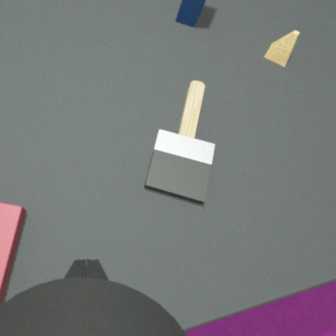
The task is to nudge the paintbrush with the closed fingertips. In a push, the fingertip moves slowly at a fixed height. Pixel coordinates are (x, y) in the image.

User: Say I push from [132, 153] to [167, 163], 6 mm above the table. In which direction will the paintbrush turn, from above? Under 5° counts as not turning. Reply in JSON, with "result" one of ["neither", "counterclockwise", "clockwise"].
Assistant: {"result": "counterclockwise"}
